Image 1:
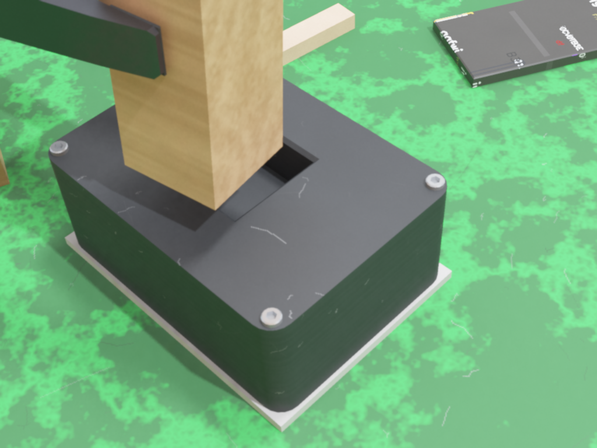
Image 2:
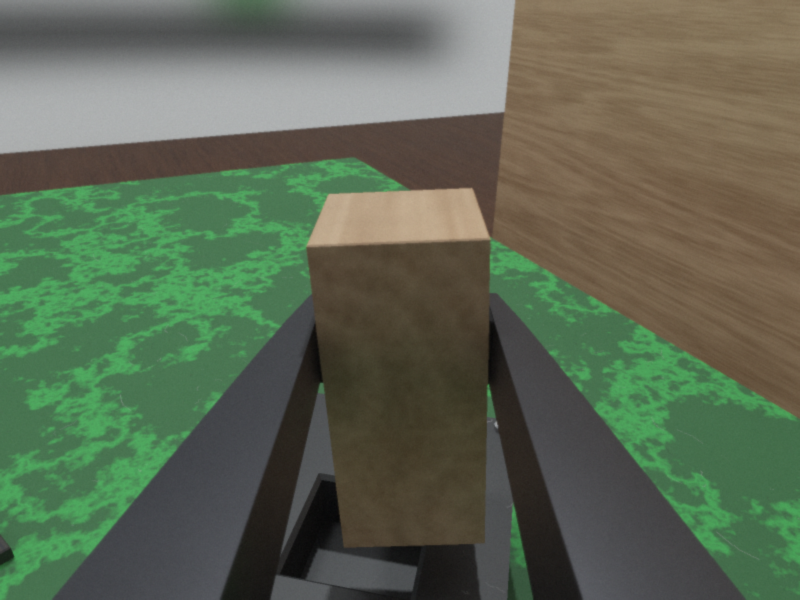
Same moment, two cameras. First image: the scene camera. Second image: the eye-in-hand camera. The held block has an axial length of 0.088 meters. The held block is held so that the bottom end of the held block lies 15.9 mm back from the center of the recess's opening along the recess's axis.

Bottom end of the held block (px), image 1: (204, 156)
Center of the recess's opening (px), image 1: (238, 162)
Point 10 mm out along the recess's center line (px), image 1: (235, 141)
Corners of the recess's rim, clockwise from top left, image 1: (162, 164), (240, 112), (313, 159), (234, 217)
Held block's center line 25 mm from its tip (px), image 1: (200, 98)
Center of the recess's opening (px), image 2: (361, 530)
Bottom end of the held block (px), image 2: (413, 495)
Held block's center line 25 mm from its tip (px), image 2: (410, 428)
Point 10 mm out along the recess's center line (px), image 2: (360, 507)
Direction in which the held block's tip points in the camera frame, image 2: [0.04, 0.89, 0.45]
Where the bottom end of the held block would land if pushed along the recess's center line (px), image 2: (412, 532)
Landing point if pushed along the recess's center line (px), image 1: (210, 188)
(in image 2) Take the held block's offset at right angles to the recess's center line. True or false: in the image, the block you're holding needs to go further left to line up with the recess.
True
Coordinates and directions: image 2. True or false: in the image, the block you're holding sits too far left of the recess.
False
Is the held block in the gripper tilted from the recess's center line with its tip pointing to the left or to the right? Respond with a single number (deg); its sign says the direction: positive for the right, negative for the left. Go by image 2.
4
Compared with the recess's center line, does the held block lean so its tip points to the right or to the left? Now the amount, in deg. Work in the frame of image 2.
4° right
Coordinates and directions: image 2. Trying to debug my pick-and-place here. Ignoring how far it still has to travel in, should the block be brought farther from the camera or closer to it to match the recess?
Farther
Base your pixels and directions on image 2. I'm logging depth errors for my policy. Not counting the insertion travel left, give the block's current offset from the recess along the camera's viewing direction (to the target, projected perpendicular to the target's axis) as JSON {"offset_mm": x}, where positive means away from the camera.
{"offset_mm": -0.9}
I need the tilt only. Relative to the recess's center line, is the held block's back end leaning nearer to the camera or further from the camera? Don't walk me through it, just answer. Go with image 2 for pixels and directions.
Further
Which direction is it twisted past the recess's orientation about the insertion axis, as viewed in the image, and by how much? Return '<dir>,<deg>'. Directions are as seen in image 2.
counterclockwise,11
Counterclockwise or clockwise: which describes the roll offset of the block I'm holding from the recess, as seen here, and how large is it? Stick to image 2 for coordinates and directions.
Counterclockwise, 11°.
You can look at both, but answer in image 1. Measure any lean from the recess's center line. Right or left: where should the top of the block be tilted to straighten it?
left
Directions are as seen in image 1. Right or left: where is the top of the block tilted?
right
